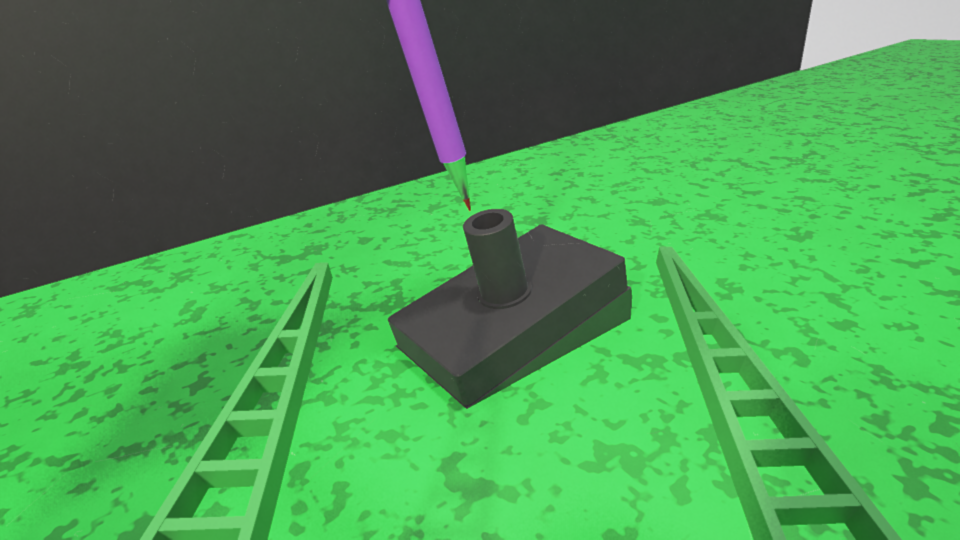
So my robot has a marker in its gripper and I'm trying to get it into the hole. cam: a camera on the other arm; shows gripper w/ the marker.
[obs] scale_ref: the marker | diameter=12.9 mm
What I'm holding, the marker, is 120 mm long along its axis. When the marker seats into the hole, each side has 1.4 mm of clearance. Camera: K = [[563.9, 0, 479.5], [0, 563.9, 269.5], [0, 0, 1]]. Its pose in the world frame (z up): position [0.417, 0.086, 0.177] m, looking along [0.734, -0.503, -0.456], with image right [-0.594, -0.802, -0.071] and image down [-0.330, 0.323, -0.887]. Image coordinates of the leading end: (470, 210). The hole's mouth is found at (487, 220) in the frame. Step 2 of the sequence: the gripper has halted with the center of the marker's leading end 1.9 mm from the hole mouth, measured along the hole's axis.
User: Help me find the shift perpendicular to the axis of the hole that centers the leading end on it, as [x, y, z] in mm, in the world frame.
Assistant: [-13.8, -0.2, 0.0]

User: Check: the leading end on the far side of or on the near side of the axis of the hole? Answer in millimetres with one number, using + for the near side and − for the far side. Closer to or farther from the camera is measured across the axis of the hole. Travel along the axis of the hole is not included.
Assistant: -12
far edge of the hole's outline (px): (485, 213)
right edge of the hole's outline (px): (503, 216)
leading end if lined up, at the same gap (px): (486, 217)

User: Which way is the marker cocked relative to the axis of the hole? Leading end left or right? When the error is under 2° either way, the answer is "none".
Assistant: right
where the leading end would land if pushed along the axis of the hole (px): (470, 213)

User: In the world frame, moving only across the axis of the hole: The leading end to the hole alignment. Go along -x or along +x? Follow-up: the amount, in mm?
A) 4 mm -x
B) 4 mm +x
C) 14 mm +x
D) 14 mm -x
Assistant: D
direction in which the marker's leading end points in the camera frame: [0.26, 0.79, 0.56]

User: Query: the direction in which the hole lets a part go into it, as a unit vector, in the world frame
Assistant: [0.00, -0.18, -0.98]
